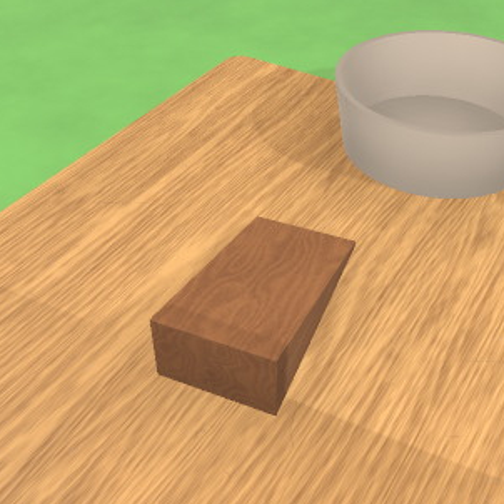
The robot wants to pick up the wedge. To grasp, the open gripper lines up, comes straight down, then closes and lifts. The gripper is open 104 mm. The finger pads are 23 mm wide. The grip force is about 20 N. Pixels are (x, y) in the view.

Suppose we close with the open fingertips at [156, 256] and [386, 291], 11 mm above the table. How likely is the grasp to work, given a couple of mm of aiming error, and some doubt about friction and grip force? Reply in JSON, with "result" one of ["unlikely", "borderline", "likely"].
{"result": "borderline"}
